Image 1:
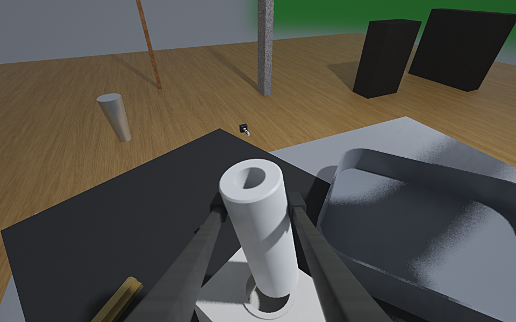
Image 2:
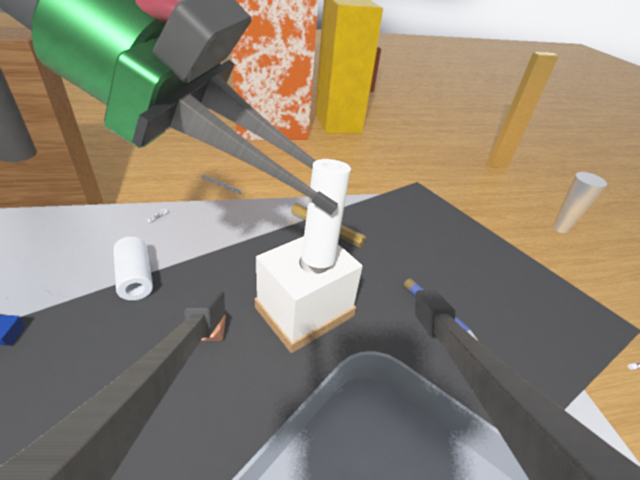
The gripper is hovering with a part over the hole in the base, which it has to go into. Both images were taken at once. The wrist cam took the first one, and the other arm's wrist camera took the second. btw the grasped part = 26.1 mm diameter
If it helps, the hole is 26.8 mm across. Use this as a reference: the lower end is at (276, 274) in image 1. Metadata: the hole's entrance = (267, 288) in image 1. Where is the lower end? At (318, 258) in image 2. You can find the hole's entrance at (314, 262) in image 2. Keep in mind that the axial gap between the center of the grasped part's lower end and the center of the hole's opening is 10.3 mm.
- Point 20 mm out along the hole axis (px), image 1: (268, 271)
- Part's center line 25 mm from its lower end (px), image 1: (269, 250)
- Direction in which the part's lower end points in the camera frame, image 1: [0.19, 0.79, 0.59]
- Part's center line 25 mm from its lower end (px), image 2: (322, 230)
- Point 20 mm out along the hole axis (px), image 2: (316, 244)
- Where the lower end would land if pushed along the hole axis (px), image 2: (317, 267)
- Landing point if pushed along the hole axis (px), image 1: (275, 282)

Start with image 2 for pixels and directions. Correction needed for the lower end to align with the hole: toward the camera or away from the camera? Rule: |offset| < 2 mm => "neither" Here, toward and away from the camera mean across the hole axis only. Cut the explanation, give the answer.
Away

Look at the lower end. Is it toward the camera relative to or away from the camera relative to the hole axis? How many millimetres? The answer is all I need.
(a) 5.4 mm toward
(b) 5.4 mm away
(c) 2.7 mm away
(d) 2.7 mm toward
a

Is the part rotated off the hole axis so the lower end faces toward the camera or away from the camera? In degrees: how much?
Toward, 11 degrees

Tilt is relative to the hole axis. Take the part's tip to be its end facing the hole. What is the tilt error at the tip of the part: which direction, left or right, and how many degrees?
Left, 2°

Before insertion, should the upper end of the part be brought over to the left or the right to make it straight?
left

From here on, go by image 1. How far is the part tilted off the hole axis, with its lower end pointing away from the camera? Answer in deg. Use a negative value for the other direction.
1
